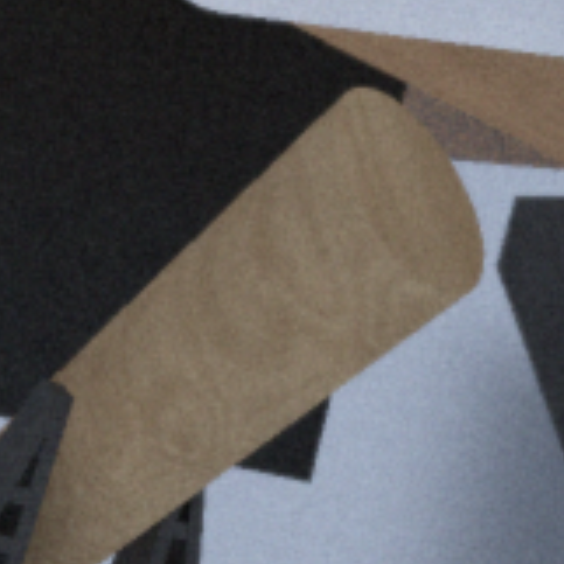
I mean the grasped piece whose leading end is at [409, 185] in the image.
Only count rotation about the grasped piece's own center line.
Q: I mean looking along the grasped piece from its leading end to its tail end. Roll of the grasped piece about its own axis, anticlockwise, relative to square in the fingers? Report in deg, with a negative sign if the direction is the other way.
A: 6
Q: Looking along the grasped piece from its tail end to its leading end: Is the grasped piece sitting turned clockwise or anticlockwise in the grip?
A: Clockwise
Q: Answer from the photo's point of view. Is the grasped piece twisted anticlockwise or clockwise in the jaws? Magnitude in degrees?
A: Anticlockwise, 6 degrees
